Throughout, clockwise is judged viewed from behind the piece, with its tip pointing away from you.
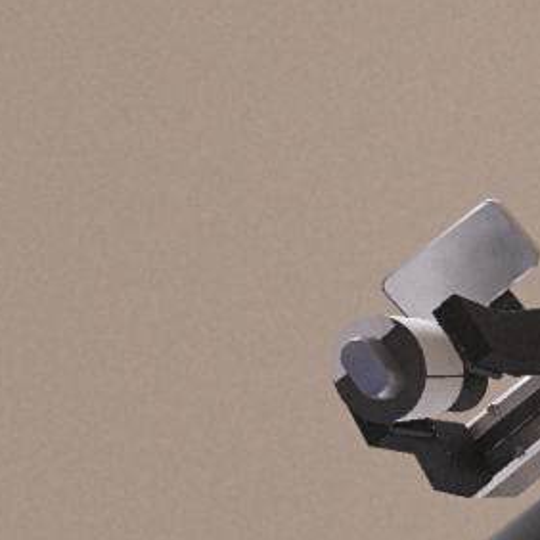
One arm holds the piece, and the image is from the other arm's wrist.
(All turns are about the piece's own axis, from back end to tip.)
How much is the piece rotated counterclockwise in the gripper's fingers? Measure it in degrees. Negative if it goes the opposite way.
-4.9
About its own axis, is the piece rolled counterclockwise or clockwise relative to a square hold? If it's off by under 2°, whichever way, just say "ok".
Clockwise
